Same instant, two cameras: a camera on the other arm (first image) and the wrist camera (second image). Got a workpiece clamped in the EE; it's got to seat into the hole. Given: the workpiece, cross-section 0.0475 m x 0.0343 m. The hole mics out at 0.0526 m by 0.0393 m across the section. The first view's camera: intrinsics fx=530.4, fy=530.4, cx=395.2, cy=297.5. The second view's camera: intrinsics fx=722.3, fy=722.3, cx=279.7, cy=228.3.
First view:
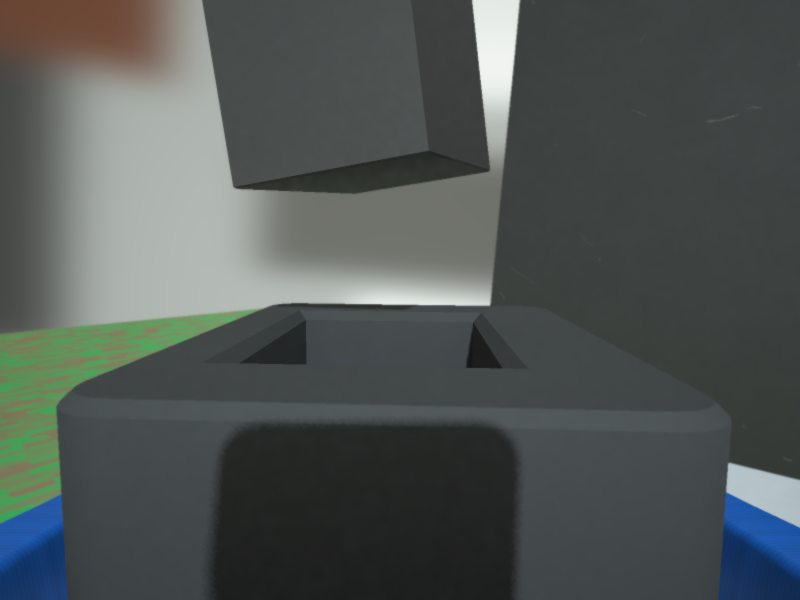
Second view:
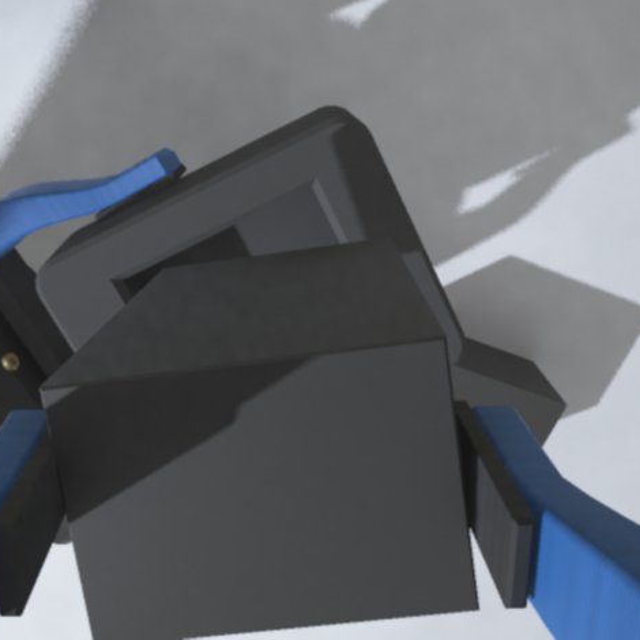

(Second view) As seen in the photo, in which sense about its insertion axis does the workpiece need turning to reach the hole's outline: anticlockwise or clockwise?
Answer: anticlockwise

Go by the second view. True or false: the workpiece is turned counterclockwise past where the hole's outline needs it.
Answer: False

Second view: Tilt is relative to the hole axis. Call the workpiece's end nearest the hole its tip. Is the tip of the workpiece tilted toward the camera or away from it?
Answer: away

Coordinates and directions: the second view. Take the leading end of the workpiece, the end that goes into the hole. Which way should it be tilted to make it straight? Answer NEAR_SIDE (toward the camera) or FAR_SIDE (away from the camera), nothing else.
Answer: NEAR_SIDE

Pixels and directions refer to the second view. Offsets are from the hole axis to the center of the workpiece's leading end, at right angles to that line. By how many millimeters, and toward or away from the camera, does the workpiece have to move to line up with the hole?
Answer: 4.2 mm away from the camera.

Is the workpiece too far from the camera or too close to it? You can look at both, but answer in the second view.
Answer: Too close to the camera, by 4.2 mm.

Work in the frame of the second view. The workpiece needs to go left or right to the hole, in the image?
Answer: Left

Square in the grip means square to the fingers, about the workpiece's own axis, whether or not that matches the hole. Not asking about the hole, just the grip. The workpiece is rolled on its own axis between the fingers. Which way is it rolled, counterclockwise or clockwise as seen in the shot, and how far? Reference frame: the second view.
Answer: Counterclockwise, 8.7°

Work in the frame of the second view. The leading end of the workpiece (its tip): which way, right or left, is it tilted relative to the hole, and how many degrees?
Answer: Right, 4.9°

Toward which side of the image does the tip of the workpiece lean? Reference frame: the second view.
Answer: Right
